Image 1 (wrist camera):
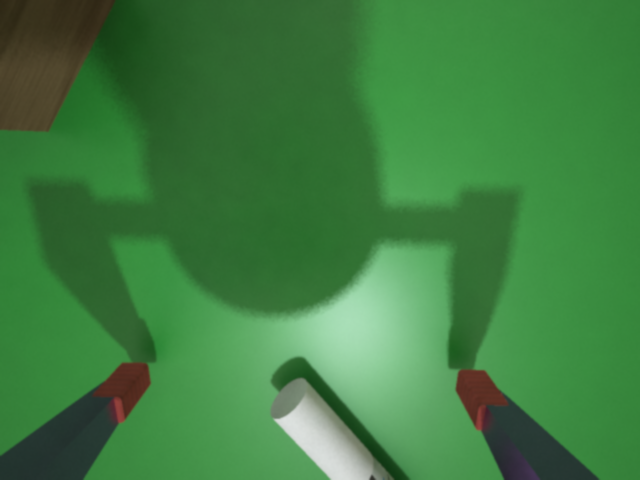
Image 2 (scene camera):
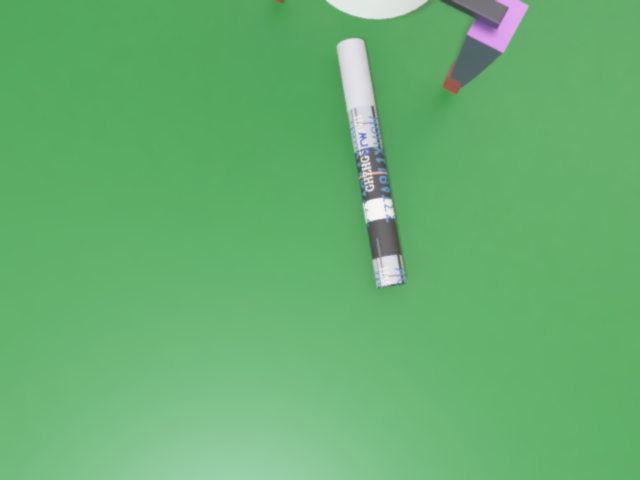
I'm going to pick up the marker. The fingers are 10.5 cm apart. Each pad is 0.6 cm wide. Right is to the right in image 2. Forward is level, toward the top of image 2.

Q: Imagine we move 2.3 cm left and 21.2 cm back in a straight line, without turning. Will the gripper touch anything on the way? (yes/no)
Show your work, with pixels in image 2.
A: Path of the gripper's tip: (364, 38) to (324, 418)
Height above the table: 0.7 cm to 0.7 cm
Nothing is in the way.
Answer: no
